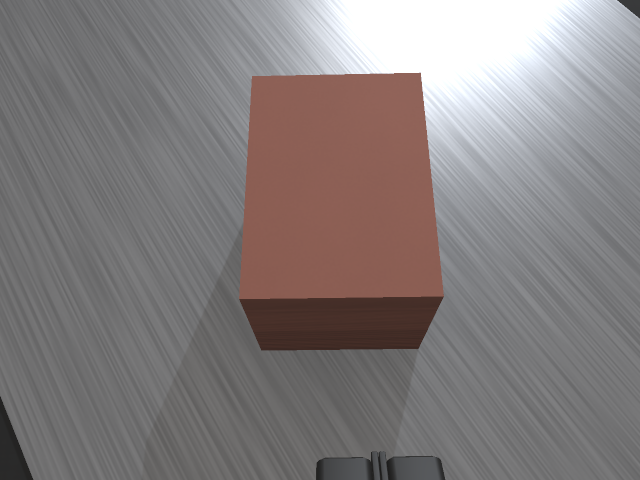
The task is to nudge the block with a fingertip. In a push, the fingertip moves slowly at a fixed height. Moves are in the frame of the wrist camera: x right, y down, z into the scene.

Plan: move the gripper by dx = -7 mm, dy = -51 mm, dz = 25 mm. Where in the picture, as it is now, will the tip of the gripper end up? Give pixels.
[342, 254]

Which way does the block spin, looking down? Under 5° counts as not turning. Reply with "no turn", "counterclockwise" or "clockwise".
no turn

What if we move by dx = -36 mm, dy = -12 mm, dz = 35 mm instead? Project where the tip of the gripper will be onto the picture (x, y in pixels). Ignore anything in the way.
[241, 385]
